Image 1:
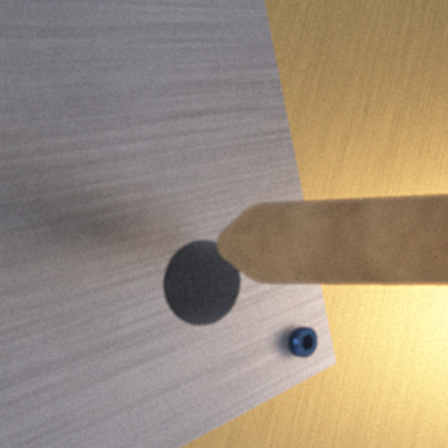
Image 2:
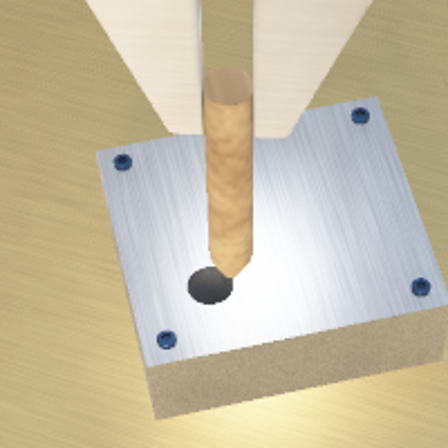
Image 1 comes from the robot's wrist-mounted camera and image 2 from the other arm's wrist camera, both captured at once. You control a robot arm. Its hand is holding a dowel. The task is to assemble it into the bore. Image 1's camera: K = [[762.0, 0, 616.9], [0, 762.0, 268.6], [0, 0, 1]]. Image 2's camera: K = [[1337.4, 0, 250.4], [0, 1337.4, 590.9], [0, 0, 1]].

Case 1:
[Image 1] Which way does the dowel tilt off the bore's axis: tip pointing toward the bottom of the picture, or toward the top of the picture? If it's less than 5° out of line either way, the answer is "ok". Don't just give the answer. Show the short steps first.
Tip at [232, 244]
30 mm back along its center line: [443, 240]
If it were straight, that would be at [443, 248]
The difference has a component of 8.6 px toward the top of the picture
At about 9.87 px/mm, that's 8.6 / 9.87 = 0.9 mm
Its rear end leans asin(0.9 / 30) = 2° that way, so its tip points toward the bottom of the picture
Answer: ok
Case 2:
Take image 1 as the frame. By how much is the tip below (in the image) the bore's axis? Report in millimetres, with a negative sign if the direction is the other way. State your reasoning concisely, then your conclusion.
Tip at [232, 244], bore at [203, 282]
Gap along the axis ≈ 5.0 mm
Pushed straight in, it lands at [202, 243]
Its miss has a component of 39.4 px toward the top of the picture
Scale that way ≈ 8.34 px/mm
Offset = 39.4 / 8.34 = 4.7 mm
Answer: -4.7
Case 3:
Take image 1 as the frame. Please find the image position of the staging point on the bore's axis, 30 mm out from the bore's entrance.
[404, 293]
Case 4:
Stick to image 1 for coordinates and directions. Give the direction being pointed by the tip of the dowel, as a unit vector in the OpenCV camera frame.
[-0.92, 0.00, 0.40]
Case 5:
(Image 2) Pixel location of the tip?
[231, 270]
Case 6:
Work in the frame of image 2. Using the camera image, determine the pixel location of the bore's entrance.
[210, 285]
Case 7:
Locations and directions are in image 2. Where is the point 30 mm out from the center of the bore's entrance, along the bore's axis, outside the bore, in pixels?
[202, 191]
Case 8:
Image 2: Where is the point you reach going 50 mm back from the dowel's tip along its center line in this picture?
[228, 95]
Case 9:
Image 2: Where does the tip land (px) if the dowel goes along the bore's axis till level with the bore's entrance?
[232, 284]
